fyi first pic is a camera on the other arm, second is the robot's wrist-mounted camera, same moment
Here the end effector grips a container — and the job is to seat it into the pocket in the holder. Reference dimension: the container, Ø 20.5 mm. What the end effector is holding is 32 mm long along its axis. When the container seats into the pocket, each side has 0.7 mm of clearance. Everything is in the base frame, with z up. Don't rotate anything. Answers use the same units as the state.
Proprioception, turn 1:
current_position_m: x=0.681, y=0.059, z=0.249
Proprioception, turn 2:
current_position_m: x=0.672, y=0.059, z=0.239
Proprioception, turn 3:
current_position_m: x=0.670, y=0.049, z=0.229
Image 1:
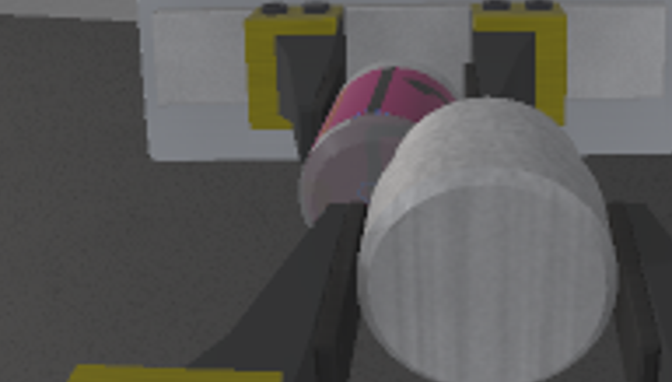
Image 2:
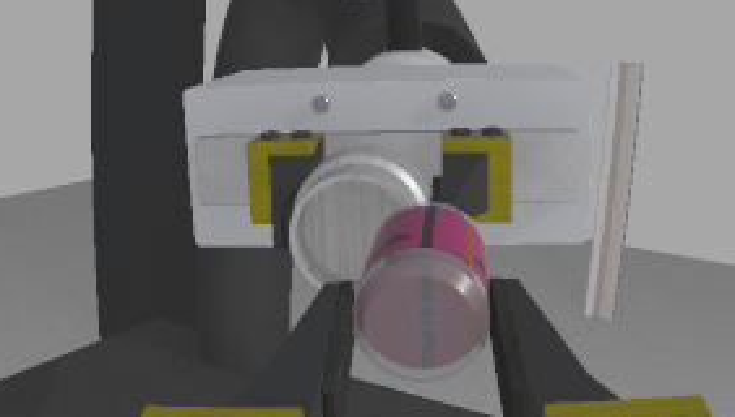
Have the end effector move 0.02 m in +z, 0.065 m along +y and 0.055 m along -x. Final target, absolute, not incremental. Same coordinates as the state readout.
x=0.615, y=0.114, z=0.249

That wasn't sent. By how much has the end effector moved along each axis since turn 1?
x=-0.011, y=-0.010, z=-0.020
